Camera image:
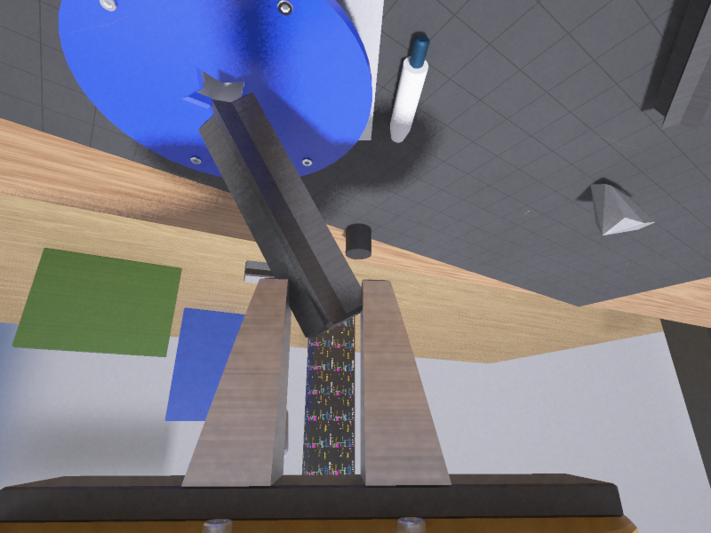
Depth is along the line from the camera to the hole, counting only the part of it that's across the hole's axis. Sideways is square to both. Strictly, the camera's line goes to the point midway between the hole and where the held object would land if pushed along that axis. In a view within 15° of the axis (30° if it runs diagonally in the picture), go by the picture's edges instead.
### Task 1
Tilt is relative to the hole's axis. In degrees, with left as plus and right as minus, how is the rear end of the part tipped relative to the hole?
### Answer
-31°
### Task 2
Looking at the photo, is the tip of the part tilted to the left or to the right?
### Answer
To the left.
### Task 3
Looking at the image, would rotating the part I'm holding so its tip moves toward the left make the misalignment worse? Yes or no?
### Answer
Yes
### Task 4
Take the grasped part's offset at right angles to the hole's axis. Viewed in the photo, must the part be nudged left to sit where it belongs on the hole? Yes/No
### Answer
Yes
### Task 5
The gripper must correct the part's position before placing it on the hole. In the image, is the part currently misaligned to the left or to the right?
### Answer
To the right
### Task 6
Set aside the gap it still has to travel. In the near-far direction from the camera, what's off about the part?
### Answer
It's too near the camera.
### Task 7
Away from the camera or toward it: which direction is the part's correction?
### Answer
Away from the camera.
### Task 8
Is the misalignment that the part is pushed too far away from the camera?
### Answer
No
